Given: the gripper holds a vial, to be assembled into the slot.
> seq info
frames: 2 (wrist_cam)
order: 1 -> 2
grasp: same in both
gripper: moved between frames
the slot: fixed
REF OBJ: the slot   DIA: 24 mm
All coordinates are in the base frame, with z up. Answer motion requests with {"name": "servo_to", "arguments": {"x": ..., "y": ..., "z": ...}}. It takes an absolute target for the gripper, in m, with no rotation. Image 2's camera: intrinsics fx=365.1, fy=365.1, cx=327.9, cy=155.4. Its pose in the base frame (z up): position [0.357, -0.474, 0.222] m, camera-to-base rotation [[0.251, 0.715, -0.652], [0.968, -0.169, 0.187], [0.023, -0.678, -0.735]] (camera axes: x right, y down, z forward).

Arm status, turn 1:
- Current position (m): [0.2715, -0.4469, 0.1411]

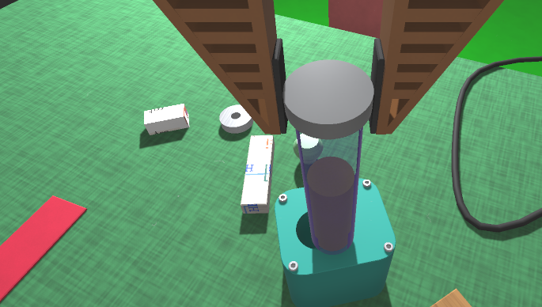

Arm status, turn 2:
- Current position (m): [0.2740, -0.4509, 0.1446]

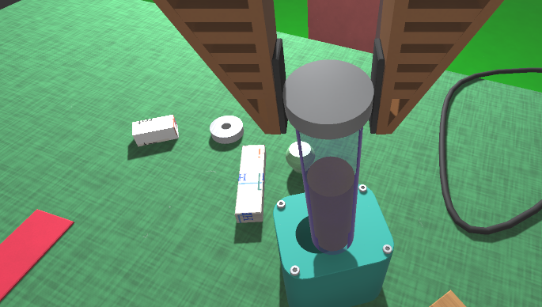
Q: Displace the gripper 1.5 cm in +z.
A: {"name": "servo_to", "arguments": {"x": 0.2740, "y": -0.4509, "z": 0.1596}}
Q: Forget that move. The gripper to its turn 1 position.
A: {"name": "servo_to", "arguments": {"x": 0.2715, "y": -0.4469, "z": 0.1411}}
